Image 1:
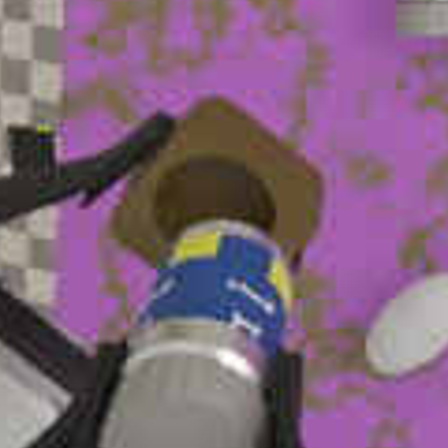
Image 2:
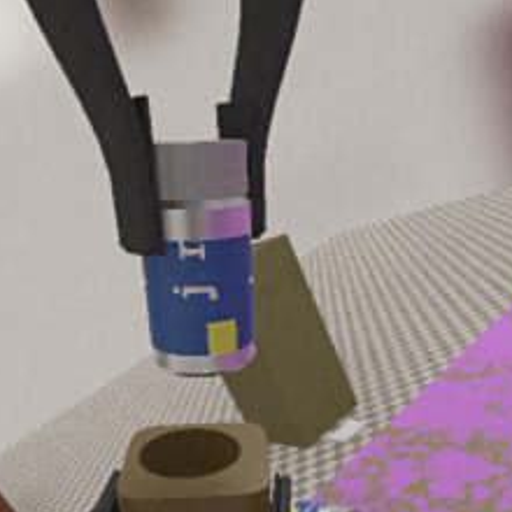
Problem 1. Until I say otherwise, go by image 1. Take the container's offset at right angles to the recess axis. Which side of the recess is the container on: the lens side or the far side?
the lens side
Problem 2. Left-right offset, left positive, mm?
-7.5 mm
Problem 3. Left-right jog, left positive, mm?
7.5 mm
